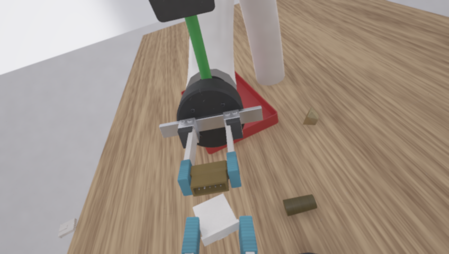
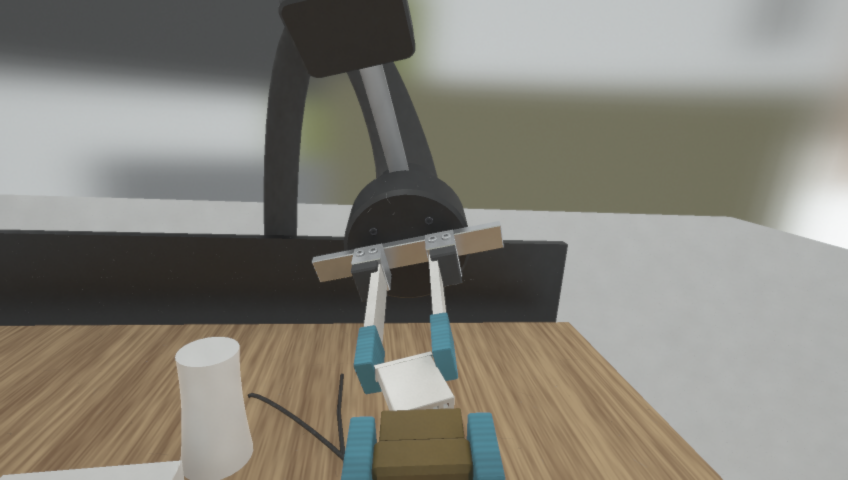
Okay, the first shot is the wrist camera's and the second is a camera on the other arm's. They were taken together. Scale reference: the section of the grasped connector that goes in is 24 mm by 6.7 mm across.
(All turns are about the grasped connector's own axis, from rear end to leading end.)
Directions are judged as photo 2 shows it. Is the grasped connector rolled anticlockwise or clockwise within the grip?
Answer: clockwise

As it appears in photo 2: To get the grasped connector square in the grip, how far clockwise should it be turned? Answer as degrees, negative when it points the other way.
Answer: -13

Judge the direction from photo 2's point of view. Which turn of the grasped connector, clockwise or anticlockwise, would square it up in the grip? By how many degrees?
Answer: 13 degrees anticlockwise

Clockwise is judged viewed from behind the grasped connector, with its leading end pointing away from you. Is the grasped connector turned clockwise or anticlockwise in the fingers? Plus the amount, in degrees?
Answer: 13 degrees anticlockwise

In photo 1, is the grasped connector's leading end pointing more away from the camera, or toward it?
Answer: away
